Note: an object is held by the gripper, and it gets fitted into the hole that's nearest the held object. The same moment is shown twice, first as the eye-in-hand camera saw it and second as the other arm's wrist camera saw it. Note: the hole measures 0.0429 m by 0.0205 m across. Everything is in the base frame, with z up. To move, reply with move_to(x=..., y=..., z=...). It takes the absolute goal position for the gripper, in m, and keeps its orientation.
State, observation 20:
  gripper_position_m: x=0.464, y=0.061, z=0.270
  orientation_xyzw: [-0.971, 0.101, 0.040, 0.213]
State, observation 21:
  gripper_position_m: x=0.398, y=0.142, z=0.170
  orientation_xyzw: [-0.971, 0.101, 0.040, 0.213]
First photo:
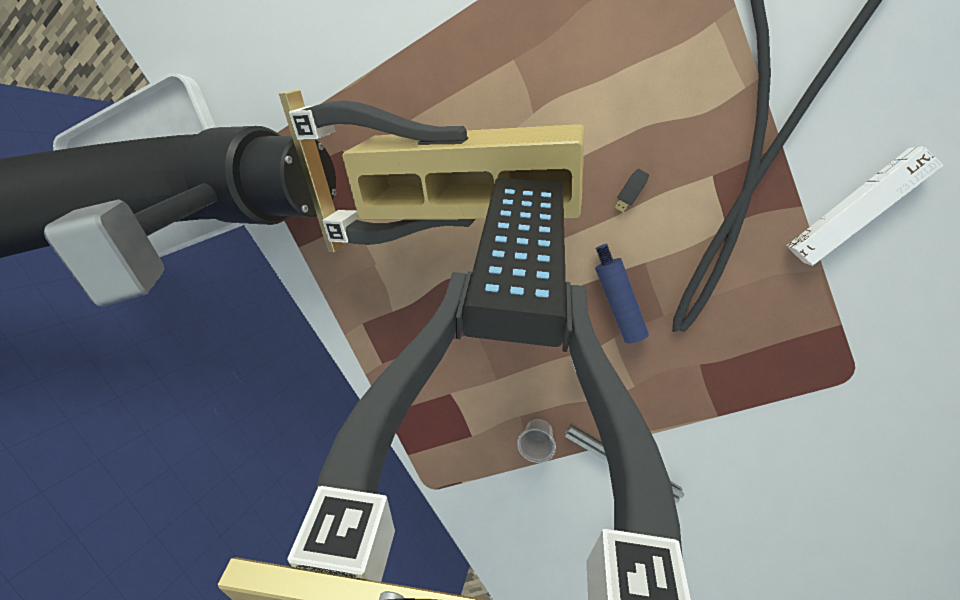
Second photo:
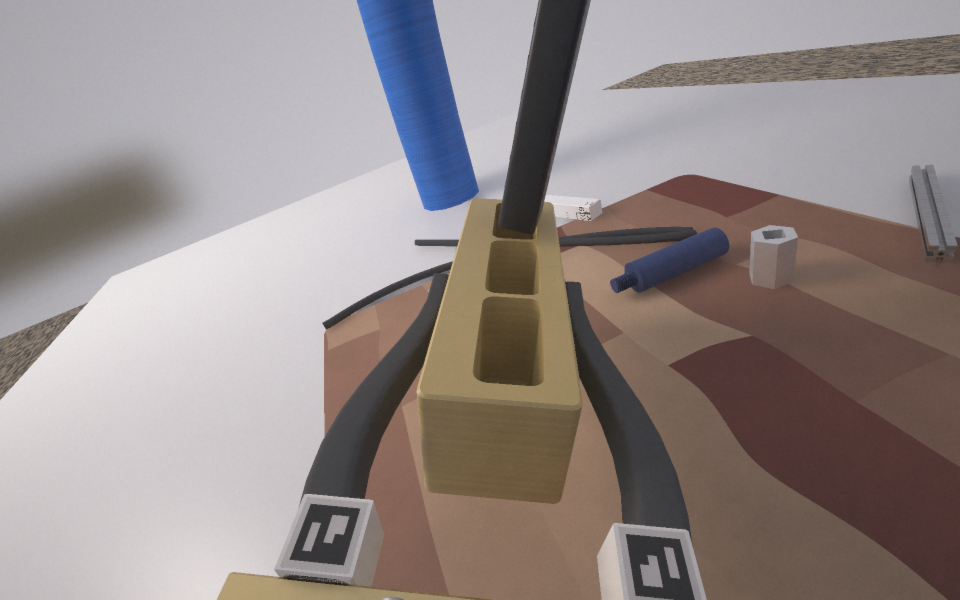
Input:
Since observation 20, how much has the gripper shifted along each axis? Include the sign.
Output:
x=-0.066, y=0.081, z=-0.100
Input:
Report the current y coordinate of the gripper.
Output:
0.142
